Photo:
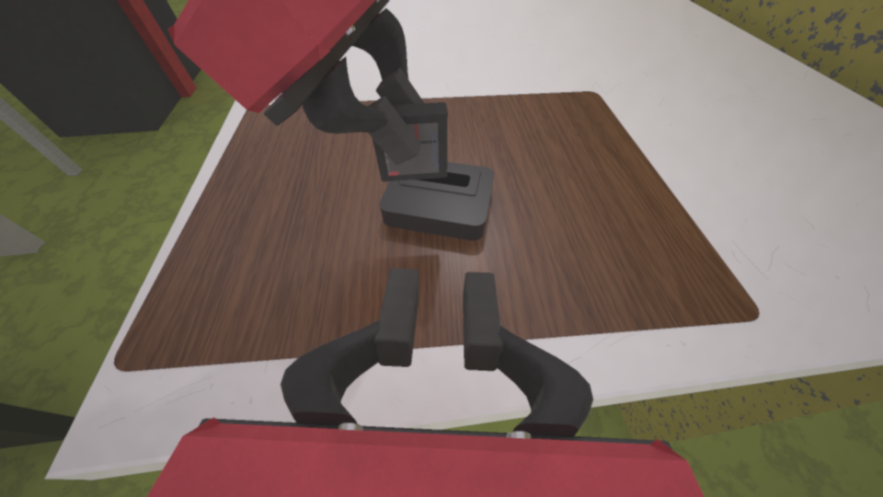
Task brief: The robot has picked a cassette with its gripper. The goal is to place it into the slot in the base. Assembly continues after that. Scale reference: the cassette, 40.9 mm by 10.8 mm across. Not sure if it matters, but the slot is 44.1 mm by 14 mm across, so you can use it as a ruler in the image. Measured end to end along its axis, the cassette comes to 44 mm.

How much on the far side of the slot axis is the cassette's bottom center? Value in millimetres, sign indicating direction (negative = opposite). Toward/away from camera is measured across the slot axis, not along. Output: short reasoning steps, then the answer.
Bottom at (414, 174), slot at (440, 177)
Gap along the axis ≈ 27.8 mm
Pushed straight in, it lands at (416, 205)
Its miss has a component of 27.4 px toward the camera
Scale that way ≈ 0.95 px/mm
Offset = 27.4 / 0.95 = 28.8 mm
=> -28.8
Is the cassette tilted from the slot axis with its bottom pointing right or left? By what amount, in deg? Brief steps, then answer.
Bottom at (414, 174)
30 mm back along its center line: (409, 132)
If it were straight, that would be at (410, 131)
The difference has a component of 0.5 px left
At about 1.82 px/mm, that's 0.5 / 1.82 = 0.3 mm
Its tail end leans asin(0.3 / 30) = 1° that way, so its bottom points right
=> Right, 1 deg
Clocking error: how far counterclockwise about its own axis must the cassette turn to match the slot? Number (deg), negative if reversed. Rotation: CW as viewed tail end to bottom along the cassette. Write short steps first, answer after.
Across its bottom, its midline runs from (382, 176) to (445, 172)
Matched to the slot, that would run from (383, 169) to (445, 178)
So it's rolled about 17° counterclockwise
=> -17
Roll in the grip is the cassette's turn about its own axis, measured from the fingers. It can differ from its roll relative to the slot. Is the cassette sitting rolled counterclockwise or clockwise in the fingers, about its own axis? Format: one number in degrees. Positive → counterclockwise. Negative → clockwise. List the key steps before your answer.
Across its bottom, its midline runs from (382, 176) to (445, 172)
Square in the fingers, that would run from (383, 169) to (445, 178)
So it's rolled about 18° counterclockwise
=> 18
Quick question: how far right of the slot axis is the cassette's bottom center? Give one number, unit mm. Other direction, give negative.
-18.0
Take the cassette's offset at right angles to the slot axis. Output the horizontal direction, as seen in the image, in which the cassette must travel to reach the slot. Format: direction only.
right
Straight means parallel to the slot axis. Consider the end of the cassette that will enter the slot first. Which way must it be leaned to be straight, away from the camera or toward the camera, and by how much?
Toward the camera, 2°
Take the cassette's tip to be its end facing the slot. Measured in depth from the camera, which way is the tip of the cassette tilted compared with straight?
Away from the camera
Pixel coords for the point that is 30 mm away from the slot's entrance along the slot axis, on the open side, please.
(440, 142)
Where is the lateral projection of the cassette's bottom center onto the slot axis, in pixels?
(440, 145)
